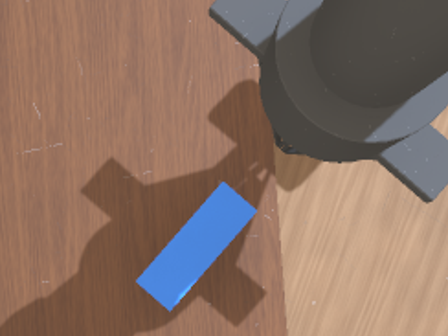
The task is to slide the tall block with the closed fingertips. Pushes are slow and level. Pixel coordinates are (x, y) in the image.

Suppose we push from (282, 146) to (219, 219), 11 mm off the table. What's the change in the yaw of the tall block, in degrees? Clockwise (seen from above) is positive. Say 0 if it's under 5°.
0
